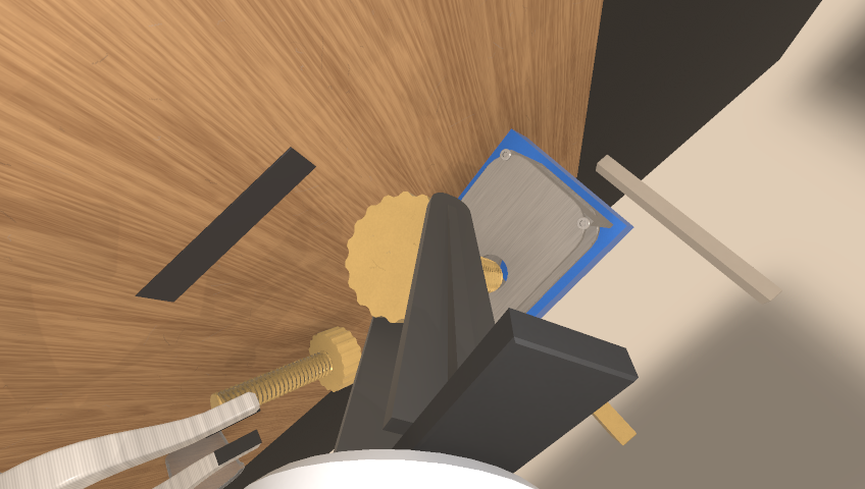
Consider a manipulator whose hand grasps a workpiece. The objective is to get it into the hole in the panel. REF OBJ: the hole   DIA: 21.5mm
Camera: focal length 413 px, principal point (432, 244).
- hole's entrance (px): (490, 272)
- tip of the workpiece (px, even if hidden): (486, 276)
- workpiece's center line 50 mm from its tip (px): (454, 268)
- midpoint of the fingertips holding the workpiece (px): (420, 249)
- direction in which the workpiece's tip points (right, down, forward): [0.43, 0.14, 0.89]
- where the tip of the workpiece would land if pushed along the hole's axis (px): (489, 276)
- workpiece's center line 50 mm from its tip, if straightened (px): (440, 284)

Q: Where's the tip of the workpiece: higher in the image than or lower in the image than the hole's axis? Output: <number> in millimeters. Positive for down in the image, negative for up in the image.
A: 2

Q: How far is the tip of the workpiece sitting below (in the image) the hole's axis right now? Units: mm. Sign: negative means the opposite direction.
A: 2

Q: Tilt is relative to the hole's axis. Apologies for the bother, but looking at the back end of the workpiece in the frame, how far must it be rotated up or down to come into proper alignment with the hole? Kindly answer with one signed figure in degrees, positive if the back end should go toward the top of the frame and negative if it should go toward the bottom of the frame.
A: -7°

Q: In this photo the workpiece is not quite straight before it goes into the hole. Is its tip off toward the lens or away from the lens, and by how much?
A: Away from the lens, 9°

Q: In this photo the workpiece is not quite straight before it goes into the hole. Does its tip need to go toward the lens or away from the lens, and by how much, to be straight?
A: Toward the lens, 9°
